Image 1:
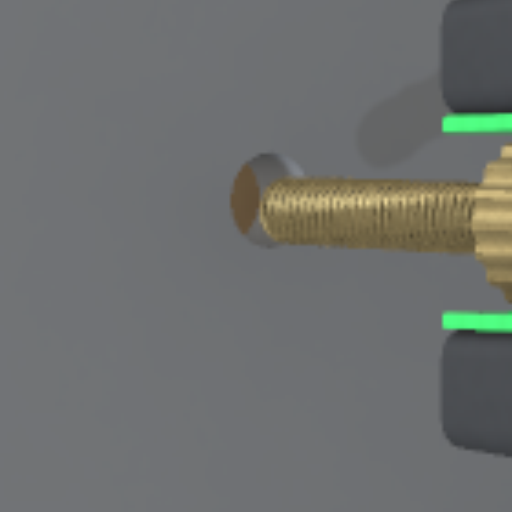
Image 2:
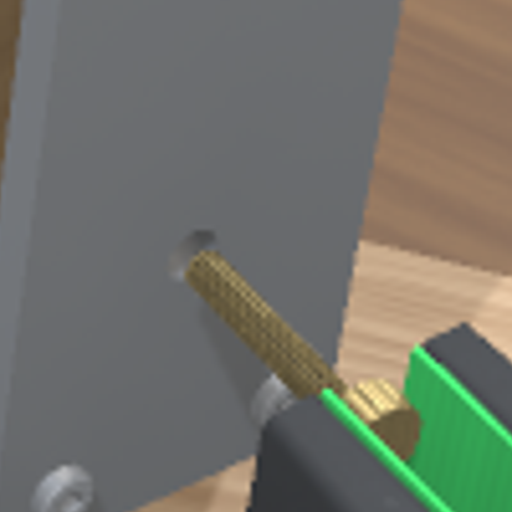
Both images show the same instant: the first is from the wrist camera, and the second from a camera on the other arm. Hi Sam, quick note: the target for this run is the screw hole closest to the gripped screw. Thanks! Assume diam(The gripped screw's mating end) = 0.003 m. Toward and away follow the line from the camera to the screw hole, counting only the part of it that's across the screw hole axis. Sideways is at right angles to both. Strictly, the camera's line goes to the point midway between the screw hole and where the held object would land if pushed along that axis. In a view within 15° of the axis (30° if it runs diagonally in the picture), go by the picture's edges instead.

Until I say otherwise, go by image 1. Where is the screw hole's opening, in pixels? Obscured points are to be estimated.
(270, 200)

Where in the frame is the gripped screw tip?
(285, 210)

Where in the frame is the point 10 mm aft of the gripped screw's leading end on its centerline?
(432, 216)

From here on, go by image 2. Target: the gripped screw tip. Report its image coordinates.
(201, 266)

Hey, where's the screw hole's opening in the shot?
(192, 254)

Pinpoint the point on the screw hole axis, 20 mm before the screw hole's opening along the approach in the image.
(370, 438)

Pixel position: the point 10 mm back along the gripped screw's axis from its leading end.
(288, 357)

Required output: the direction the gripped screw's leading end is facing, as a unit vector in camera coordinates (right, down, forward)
[-0.60, -0.46, 0.66]

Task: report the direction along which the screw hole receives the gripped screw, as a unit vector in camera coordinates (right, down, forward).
[-0.60, -0.46, 0.66]

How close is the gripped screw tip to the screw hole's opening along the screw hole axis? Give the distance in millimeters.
1.5 mm

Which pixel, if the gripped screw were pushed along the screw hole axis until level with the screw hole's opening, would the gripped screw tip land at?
(188, 252)

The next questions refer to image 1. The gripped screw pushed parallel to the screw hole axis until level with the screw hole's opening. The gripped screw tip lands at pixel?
(264, 209)

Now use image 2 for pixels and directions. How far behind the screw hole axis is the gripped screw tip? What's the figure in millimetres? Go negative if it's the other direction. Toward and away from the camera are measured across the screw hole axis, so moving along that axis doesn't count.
-0.5

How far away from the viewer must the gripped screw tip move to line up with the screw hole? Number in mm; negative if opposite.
0.5

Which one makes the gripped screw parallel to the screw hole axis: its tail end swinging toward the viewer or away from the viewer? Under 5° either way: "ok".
ok

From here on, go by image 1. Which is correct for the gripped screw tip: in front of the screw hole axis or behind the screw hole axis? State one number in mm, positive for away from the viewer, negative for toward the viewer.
-0.3
